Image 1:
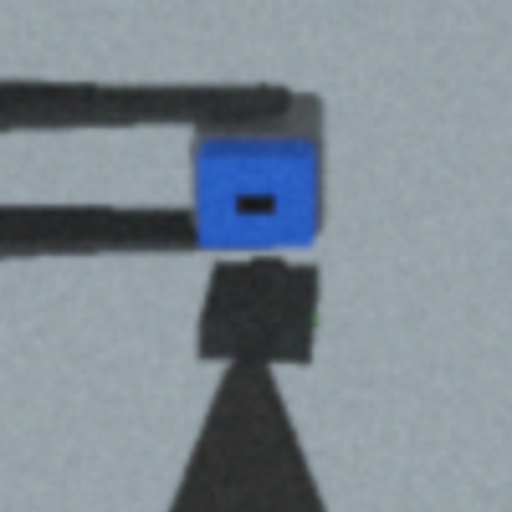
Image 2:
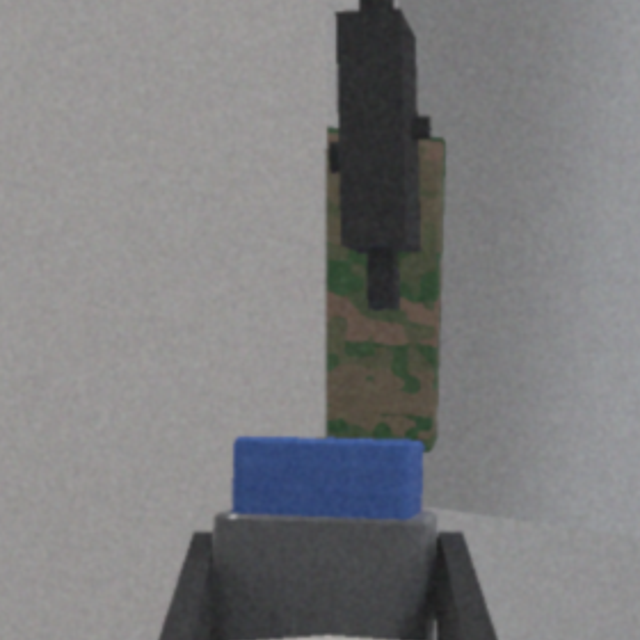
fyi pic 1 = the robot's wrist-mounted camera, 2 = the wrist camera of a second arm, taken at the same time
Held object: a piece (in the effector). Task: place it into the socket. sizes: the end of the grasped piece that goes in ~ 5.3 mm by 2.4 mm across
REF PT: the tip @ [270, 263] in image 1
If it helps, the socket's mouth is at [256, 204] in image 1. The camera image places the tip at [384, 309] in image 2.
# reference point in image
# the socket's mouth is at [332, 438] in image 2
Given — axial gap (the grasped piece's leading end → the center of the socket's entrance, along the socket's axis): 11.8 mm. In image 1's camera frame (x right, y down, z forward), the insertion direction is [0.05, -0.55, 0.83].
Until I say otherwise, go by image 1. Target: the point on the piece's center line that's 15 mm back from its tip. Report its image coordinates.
[261, 308]

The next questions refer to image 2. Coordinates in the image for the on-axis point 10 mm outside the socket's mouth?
[336, 326]

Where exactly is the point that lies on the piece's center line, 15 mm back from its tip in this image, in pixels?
[380, 145]

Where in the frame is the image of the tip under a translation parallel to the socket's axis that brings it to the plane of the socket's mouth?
[380, 439]

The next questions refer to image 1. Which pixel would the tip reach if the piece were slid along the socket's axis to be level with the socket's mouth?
[272, 228]

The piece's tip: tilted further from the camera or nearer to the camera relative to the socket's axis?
Further

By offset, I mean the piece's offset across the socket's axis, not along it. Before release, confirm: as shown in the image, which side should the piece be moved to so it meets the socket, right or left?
Left

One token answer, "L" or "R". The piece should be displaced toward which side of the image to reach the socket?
L

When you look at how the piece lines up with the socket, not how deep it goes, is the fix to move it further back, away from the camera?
No

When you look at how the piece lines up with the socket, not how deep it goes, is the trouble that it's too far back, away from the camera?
Yes

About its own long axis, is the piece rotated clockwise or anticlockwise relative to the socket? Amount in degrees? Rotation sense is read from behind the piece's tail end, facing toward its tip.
Can't tell exactly from this view: probably between 21 deg clockwise and 15 deg anticlockwise. A closer look or another angle would help.

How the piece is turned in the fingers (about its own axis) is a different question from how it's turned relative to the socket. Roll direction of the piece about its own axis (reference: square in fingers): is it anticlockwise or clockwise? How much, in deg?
Unclear from this view: somewhere between 29 deg clockwise and 6 deg anticlockwise. I'd look again from closer, or from another side.
